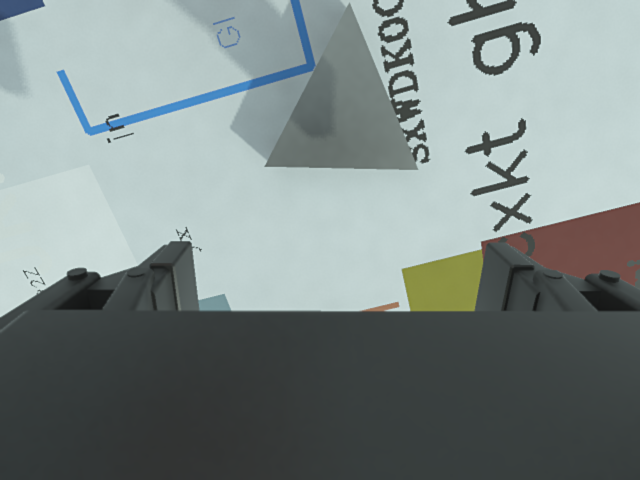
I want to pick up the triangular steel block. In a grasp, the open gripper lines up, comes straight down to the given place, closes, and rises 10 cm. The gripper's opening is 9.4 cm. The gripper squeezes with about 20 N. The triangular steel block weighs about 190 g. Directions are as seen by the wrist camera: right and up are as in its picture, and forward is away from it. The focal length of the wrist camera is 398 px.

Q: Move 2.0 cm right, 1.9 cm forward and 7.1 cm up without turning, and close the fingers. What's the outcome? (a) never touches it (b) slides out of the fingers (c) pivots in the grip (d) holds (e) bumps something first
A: a
